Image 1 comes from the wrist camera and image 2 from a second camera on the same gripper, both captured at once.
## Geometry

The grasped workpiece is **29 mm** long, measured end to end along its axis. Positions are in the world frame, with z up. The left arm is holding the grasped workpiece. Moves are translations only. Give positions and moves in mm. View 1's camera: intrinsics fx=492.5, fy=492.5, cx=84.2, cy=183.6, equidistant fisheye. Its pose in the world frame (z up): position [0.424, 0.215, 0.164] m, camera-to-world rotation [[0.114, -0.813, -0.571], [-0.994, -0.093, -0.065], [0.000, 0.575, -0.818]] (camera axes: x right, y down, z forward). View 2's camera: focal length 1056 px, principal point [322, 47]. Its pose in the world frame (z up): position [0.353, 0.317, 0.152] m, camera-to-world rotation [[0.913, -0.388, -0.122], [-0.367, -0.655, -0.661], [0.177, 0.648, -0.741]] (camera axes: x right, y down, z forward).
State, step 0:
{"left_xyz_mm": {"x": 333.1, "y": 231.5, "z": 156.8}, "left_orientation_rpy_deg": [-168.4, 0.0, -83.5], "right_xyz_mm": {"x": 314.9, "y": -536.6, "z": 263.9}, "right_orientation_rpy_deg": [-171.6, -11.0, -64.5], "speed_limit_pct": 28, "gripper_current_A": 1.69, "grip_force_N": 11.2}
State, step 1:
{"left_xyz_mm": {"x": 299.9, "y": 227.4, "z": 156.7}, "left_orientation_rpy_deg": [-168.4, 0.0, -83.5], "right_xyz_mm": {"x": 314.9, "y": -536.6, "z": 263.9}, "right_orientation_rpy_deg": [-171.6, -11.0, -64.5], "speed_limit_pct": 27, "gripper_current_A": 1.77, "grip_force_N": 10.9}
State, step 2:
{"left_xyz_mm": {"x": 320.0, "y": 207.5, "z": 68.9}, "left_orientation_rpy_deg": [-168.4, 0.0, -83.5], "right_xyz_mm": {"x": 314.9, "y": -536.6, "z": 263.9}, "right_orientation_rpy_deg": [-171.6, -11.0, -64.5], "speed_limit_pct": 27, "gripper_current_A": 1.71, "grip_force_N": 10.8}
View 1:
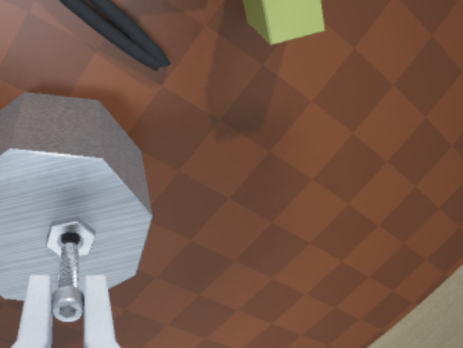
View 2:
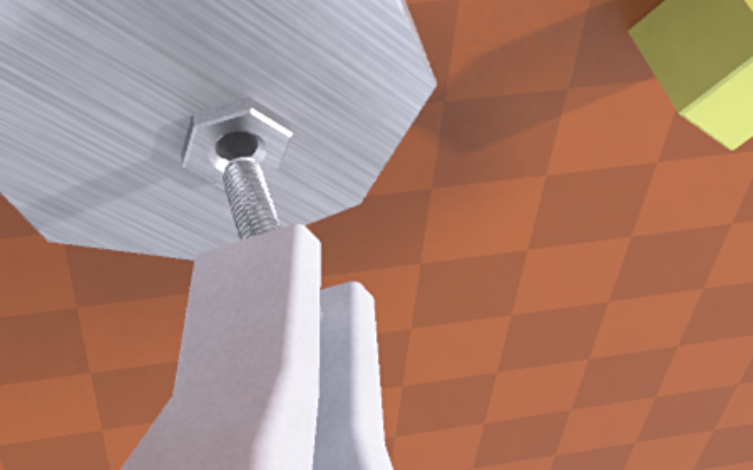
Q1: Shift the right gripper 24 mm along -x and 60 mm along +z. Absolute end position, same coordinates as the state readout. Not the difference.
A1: {"x": 290.9, "y": -536.6, "z": 323.9}
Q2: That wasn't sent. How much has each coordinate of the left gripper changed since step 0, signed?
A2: {"x": -13.1, "y": -24.0, "z": -87.9}
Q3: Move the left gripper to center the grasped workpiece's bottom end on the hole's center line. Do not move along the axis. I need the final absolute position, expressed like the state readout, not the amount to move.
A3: {"x": 320.0, "y": 207.5, "z": 68.9}
